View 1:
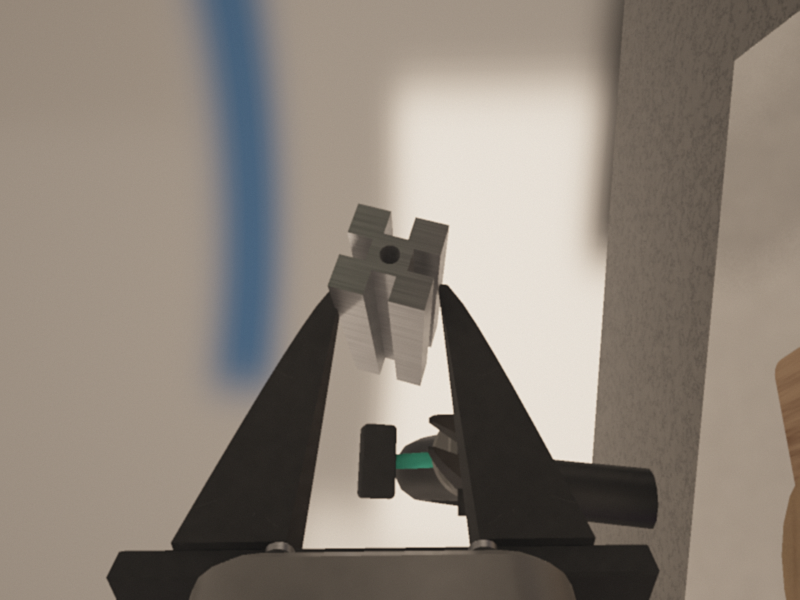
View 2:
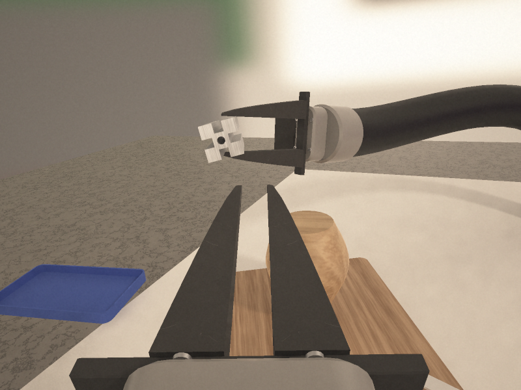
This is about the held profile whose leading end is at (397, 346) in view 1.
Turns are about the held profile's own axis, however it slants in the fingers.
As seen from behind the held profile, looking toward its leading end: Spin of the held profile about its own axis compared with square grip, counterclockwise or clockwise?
Clockwise
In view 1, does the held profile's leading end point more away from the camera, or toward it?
Away
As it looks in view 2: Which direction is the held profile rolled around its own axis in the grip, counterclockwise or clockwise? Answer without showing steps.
Counterclockwise
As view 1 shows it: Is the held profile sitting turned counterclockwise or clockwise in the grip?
Clockwise
